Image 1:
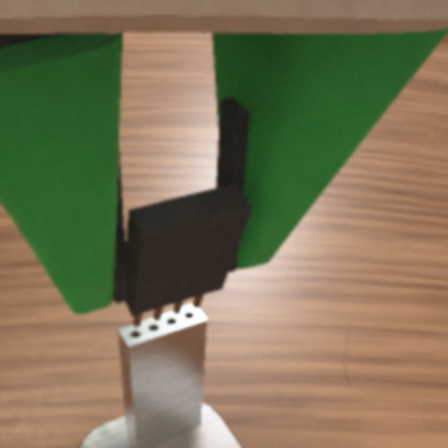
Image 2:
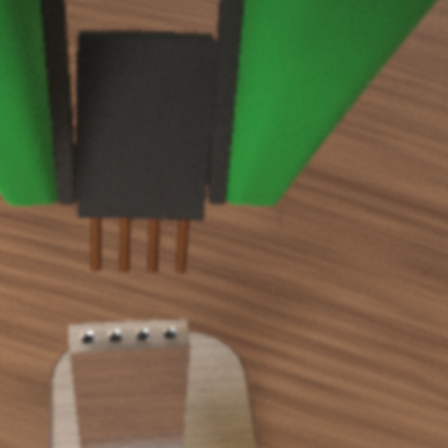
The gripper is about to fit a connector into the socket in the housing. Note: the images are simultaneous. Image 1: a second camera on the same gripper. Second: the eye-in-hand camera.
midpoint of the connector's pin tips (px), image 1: x=166, y=314
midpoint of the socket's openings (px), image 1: x=162, y=324
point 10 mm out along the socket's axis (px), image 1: x=162, y=281
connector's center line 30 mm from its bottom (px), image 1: x=191, y=207
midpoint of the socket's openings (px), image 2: x=129, y=335
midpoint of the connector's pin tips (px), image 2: x=138, y=270
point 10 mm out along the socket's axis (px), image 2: x=127, y=281
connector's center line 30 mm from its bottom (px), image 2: x=146, y=33
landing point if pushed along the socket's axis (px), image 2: x=138, y=307
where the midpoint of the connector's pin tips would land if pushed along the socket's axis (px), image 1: x=167, y=343
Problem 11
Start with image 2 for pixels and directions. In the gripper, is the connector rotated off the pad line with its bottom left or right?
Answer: left
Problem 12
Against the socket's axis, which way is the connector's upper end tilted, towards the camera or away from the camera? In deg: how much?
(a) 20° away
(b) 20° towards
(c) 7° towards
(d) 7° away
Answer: a
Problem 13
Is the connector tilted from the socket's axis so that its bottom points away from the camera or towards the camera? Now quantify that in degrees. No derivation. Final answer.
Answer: towards, 20°
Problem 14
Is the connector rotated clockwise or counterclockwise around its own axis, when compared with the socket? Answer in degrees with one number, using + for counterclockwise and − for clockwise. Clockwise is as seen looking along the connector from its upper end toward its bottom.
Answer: -4
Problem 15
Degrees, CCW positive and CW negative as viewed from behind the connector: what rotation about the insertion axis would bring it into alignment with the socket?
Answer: 4°
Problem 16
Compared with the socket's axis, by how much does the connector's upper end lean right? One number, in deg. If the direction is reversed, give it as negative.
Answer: 2
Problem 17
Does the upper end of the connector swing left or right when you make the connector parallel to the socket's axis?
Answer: left
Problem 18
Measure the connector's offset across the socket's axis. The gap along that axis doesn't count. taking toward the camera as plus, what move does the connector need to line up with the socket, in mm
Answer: +5 mm
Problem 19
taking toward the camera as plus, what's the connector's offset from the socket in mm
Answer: -5 mm
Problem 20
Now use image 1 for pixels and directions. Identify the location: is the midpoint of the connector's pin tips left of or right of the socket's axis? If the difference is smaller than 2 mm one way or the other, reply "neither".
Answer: neither
